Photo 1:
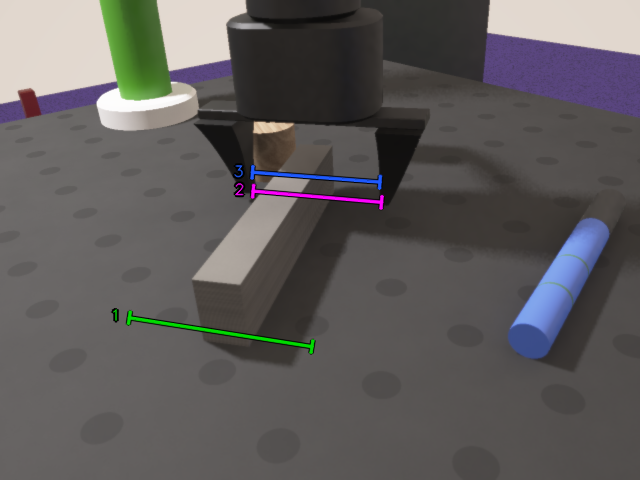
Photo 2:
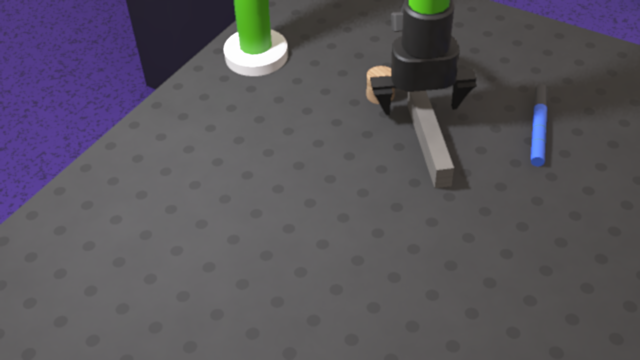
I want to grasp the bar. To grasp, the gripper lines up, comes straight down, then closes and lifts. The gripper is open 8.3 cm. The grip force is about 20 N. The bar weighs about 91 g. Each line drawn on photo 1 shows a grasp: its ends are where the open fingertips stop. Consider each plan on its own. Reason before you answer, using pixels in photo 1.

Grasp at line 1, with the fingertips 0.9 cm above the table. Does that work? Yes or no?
Open fingertips: [129, 317] and [311, 346]
Way in: clear.
The fingers overlap it by 2.3 cm from their tips.
Width at the pads: 2.0 cm
Once gripped, the pads press on it head-on.
Weight: about 91 g
Center of mass: [279, 225], 7.7 cm horizontally from the middle of where it's gripped
The pads can hold that.
Answer: Yes

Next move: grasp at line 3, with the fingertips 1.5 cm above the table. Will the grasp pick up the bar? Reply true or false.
Open fingertips: [252, 172] and [379, 182]
Way in: clear.
The fingers overlap it by 1.7 cm from their tips.
Width at the pads: 2.1 cm
Once gripped, the pads press on it head-on.
Weight: about 91 g
Center of mass: [279, 225], 6.6 cm horizontally from the middle of where it's gripped
The pads can hold that.
Answer: true
